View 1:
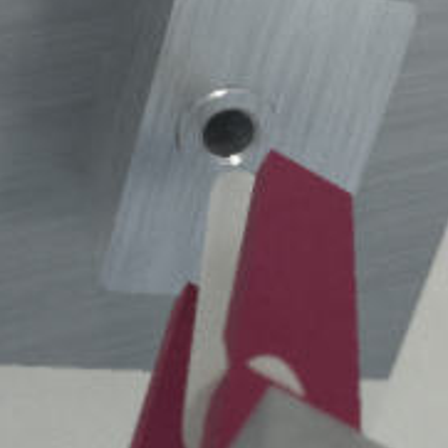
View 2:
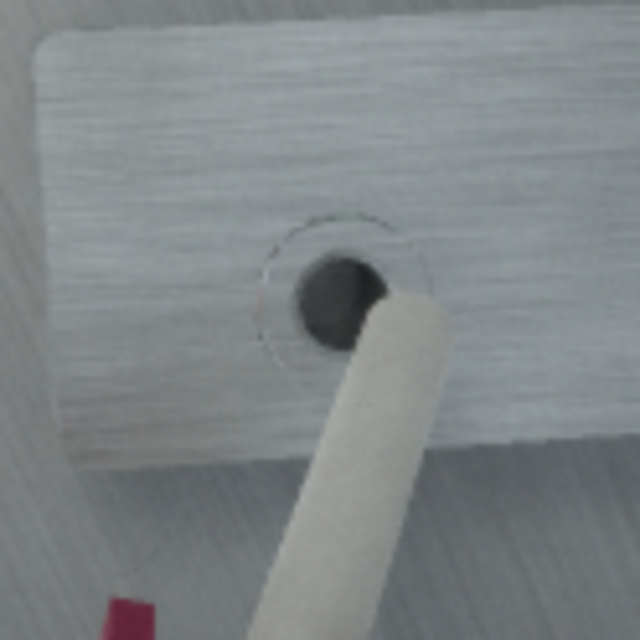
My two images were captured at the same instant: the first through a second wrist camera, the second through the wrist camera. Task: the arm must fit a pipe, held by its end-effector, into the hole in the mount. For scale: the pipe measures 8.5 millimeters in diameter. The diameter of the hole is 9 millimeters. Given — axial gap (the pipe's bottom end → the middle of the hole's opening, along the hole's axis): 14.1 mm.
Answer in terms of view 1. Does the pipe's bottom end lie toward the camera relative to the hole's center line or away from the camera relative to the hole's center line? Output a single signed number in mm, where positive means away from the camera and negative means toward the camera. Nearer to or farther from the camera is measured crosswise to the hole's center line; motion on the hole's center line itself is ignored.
2
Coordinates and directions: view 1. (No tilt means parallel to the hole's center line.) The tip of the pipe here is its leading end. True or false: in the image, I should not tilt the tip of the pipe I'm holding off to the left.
False
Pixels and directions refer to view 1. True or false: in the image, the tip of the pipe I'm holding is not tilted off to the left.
True
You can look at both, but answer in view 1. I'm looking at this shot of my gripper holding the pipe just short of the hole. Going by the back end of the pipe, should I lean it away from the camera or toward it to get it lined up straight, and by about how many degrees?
Away from the camera, 26.5°
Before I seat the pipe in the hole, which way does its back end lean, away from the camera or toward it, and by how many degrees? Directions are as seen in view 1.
Toward the camera, by 26.5 degrees.
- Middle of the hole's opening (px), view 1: (230, 136)
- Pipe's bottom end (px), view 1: (237, 197)
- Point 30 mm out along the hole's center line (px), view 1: (277, 233)
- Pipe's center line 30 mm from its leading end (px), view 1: (239, 231)
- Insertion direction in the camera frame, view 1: [-0.31, -0.40, 0.86]
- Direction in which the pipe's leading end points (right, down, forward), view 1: [-0.09, -0.02, 1.00]
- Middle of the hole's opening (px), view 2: (347, 306)
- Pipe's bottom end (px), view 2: (409, 334)
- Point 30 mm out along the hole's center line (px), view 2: (402, 347)
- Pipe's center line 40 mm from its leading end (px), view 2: (332, 564)
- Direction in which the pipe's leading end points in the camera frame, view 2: [0.20, -0.54, 0.82]
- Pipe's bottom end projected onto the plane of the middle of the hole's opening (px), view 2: (383, 316)
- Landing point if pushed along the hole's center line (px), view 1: (217, 154)
